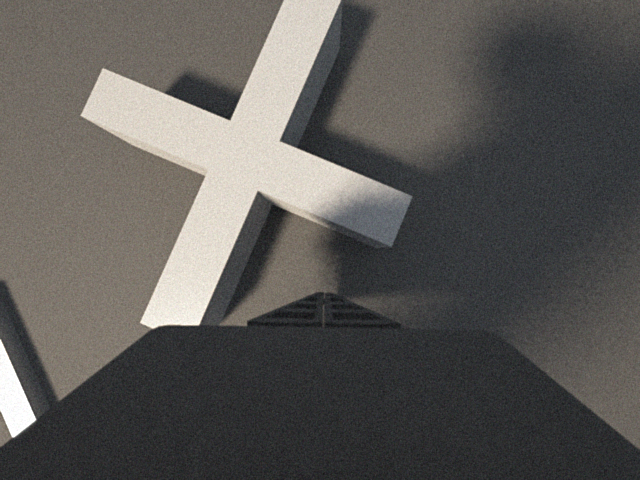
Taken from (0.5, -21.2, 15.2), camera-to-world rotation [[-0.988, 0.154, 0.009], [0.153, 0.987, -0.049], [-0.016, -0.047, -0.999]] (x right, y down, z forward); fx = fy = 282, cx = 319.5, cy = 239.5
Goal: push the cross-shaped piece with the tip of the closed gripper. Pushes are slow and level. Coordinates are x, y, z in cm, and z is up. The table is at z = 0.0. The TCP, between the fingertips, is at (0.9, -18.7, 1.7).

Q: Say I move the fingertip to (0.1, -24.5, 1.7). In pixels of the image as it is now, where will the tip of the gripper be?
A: (322, 185)

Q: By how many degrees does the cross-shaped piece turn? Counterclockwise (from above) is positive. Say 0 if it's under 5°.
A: 17
